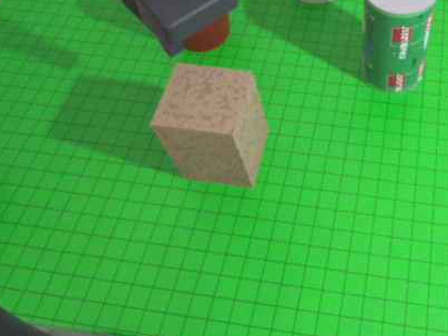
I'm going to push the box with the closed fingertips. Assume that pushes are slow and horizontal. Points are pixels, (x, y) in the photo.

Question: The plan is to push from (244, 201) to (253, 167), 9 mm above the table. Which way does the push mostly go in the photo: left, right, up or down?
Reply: up

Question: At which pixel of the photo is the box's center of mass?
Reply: (216, 128)

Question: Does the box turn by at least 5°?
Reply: Yes.
